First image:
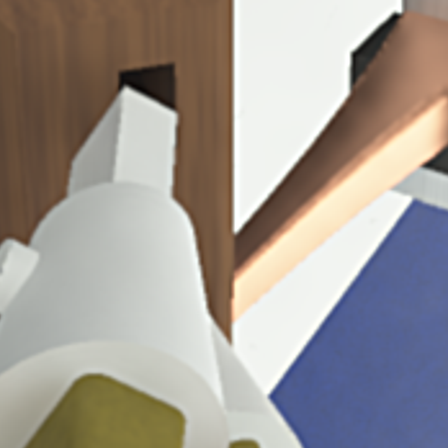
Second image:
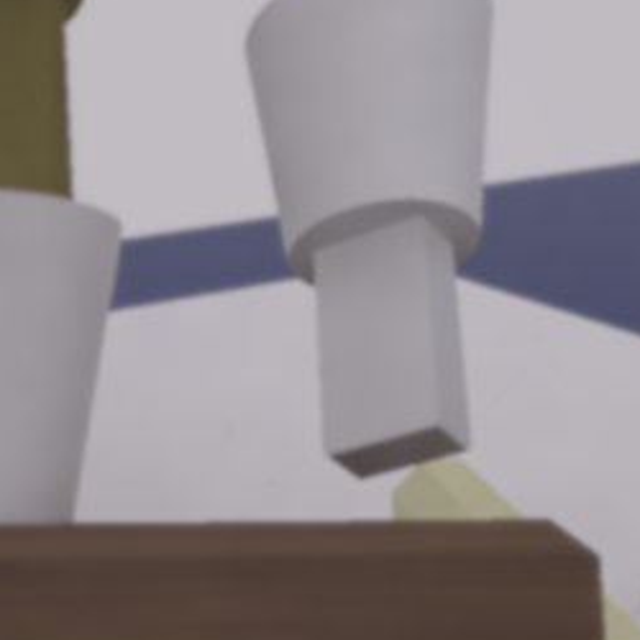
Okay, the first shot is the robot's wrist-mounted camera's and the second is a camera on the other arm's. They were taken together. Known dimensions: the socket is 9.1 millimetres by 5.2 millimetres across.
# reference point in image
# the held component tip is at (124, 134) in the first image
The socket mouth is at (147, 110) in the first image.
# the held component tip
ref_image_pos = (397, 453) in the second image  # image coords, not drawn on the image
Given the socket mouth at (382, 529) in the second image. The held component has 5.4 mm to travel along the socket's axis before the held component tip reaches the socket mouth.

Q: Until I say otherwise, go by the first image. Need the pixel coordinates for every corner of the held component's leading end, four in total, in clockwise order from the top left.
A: (125, 86), (174, 112), (123, 181), (75, 157)
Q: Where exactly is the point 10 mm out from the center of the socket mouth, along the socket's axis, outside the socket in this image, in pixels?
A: (178, 171)
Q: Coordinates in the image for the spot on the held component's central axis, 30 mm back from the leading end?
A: (95, 381)
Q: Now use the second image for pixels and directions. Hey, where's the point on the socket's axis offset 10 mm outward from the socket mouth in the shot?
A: (377, 377)
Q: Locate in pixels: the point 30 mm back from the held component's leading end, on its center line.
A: (372, 104)
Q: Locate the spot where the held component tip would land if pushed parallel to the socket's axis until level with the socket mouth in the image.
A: (400, 533)
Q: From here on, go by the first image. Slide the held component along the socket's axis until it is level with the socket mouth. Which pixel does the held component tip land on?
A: (109, 102)
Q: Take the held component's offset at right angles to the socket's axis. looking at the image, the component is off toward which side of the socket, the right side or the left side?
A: the left side
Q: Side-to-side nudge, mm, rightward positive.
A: 2.7 mm
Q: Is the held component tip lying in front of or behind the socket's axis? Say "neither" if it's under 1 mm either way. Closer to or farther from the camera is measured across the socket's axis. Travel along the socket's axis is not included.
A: in front
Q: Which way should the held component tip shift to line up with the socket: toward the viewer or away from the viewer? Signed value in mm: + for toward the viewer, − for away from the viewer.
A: -2.5
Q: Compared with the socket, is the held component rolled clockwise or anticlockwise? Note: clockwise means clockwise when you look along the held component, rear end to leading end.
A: clockwise
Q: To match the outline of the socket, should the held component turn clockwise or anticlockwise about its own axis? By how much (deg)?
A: anticlockwise, 31.8°
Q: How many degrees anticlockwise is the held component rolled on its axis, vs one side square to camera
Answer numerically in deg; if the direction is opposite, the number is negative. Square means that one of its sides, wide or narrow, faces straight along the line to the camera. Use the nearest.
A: -24.6
